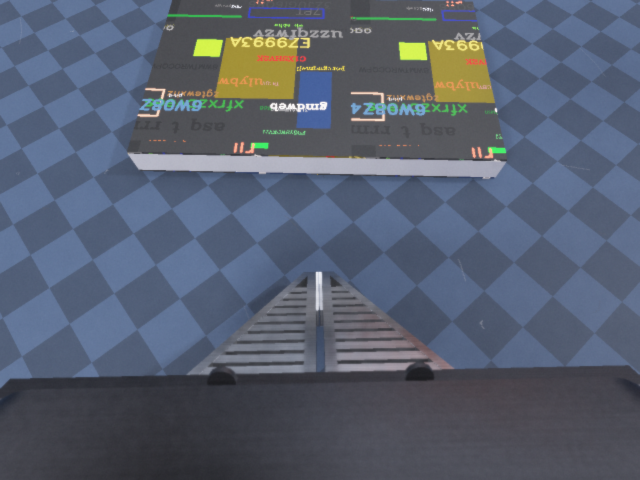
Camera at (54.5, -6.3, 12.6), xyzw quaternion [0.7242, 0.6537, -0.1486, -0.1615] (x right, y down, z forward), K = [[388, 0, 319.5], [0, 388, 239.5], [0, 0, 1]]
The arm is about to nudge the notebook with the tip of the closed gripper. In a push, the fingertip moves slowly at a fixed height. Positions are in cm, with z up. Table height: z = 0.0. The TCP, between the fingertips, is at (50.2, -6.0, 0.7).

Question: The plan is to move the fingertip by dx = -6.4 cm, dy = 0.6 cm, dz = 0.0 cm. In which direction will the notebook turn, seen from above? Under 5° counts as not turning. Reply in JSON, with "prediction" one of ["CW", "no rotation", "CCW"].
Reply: {"prediction": "no rotation"}

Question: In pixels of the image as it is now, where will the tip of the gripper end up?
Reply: (317, 124)

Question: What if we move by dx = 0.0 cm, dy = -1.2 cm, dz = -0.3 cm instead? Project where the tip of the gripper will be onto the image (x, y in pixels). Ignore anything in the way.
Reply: (283, 285)
